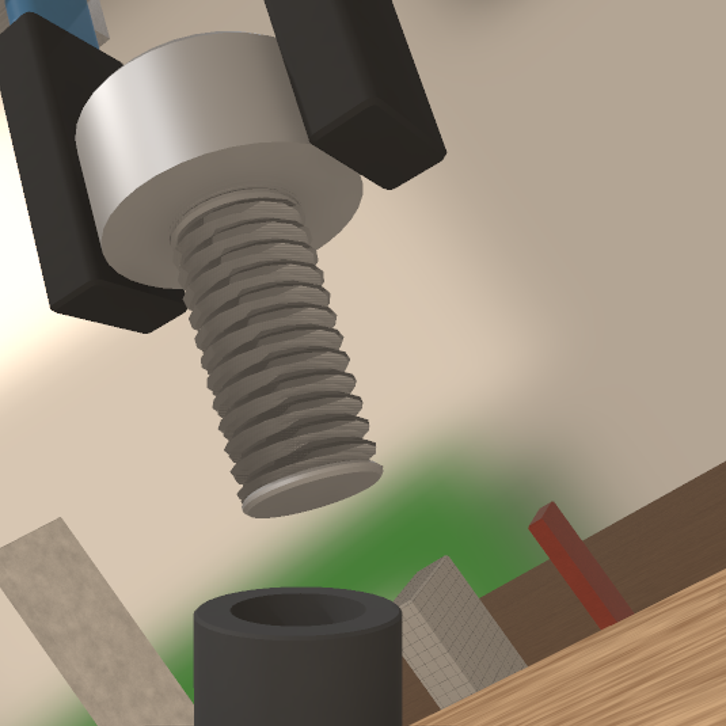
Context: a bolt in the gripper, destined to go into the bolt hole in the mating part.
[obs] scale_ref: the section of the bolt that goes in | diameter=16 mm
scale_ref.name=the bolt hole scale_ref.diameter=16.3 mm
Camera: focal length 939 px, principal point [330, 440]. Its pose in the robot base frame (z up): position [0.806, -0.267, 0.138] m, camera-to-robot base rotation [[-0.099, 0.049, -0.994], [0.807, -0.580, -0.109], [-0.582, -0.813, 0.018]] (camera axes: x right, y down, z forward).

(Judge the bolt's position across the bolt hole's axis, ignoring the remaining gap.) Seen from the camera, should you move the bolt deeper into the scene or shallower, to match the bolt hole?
Deeper
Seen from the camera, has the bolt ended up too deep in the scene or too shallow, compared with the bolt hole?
Too shallow
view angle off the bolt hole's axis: 76 degrees
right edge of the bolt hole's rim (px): [366, 608]
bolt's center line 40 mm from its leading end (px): [219, 170]
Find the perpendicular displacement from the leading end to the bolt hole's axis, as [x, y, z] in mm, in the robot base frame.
[-12.2, -2.6, 2.1]
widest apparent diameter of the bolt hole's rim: 136 px
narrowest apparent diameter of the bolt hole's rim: 33 px
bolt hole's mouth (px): [298, 608]
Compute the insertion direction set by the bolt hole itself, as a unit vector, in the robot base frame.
[-0.01, -0.59, -0.81]
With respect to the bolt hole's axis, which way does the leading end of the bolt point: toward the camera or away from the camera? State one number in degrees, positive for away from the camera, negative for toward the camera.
-19
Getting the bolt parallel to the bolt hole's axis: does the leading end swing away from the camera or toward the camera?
away
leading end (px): [314, 495]
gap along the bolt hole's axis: 15.1 mm
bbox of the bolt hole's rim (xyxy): [230, 593, 365, 626]
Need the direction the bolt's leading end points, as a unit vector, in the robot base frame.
[0.26, -0.29, -0.92]
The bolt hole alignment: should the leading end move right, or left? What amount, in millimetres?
left, 1.8 mm
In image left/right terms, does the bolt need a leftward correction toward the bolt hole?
Yes
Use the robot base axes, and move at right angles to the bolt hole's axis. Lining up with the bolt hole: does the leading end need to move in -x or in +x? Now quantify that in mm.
-x, 12.2 mm
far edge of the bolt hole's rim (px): [298, 593]
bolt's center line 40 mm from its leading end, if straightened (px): [314, 107]
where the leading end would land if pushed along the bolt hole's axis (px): [314, 637]
